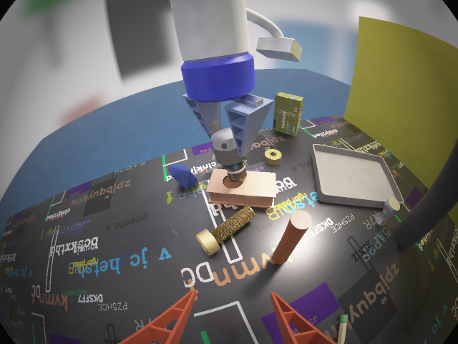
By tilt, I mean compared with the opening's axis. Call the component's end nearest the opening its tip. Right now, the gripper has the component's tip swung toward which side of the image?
Right
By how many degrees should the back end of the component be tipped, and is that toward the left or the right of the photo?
10°, toward the right.
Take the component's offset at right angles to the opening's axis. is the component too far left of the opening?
no
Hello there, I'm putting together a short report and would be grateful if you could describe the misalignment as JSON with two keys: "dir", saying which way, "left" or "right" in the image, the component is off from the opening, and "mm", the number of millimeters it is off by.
{"dir": "right", "mm": 8.0}
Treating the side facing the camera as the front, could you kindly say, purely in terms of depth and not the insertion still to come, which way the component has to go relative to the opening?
Toward the front
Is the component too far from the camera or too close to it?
Too far from the camera, by 3.9 mm.
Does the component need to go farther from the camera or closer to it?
Closer to the camera, by 3.9 mm.
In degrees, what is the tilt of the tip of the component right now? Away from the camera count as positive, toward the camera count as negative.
-9°
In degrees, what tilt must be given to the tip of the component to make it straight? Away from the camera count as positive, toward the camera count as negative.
+9°
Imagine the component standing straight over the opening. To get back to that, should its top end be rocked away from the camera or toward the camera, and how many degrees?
Toward the camera, 9 degrees.
